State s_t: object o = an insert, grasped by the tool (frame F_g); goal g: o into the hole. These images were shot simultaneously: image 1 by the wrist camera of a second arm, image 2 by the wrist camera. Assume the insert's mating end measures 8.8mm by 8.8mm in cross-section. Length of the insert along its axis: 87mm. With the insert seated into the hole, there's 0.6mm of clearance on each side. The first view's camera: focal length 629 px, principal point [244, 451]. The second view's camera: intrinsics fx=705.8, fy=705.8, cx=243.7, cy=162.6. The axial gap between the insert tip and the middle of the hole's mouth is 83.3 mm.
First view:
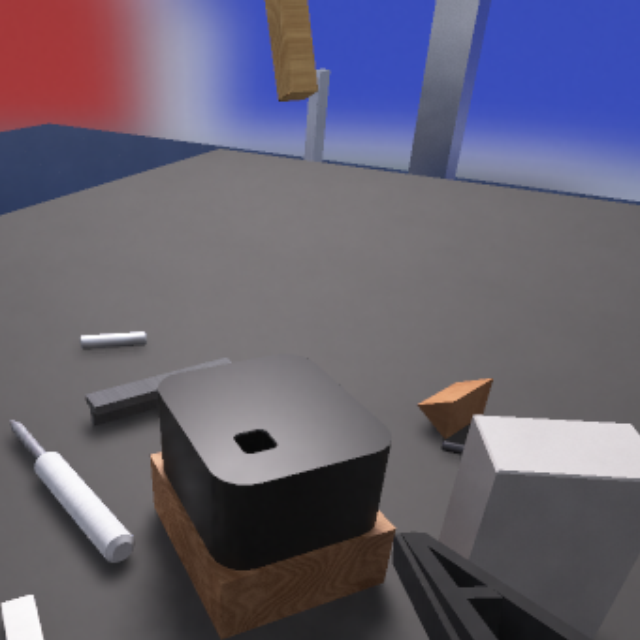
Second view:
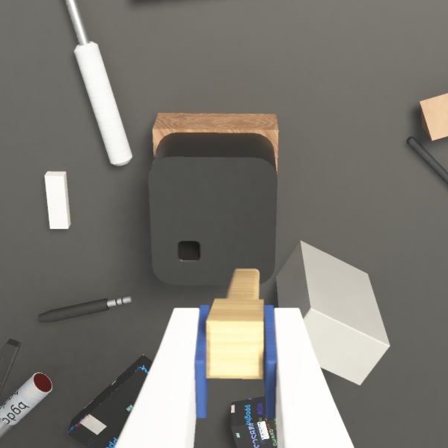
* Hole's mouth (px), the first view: [255, 441]
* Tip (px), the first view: [298, 96]
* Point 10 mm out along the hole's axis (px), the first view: [256, 411]
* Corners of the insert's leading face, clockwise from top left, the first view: [276, 102], [291, 92], [320, 90], [304, 100]
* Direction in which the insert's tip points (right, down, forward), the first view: [0.16, 0.95, 0.28]
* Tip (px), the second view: [246, 281]
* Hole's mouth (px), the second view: [189, 251]
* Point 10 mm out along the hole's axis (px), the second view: [187, 262]
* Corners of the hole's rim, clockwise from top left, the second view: [178, 241], [199, 241], [199, 260], [178, 260]
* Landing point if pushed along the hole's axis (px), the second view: [245, 182]
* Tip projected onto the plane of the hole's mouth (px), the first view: [280, 371]
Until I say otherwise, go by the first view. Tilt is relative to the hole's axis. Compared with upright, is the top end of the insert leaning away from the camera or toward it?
away
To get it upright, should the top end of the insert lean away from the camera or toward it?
toward
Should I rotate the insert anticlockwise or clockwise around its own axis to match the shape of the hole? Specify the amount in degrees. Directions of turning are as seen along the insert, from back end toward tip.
Clockwise, 1°
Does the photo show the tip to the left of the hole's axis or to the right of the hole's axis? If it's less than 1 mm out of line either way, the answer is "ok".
Right
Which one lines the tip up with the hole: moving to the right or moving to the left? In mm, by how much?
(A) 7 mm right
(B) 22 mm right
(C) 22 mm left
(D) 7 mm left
D
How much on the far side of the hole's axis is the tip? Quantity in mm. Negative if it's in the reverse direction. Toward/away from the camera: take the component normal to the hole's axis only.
43
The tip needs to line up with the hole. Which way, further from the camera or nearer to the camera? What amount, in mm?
Nearer, 43 mm
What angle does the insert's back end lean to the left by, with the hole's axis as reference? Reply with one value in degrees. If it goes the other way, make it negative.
12
